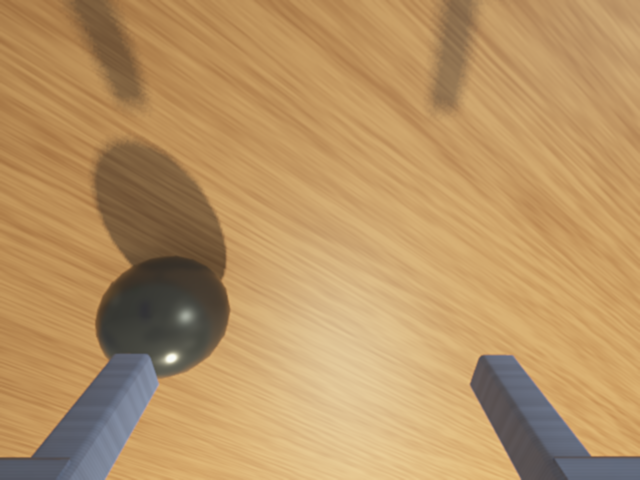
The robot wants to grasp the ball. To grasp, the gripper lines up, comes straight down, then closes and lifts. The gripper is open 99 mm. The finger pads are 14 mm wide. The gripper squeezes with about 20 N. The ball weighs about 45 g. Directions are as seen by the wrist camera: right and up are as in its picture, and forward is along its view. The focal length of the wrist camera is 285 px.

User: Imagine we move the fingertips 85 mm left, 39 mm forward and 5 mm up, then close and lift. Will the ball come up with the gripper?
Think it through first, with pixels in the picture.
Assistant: Open fingertips: (16, 318) and (238, 319)
Their height above the table: 27 mm
Way in: clear.
The fingers overlap it by 25 mm from their tips.
Width at the pads: 51 mm
Once gripped, the pads press on it about 5° from head-on.
Weight: about 45 g
Center of mass: (169, 314), 2 mm horizontally from the middle of where it's gripped
The pads can hold that.
Answer: Yes.
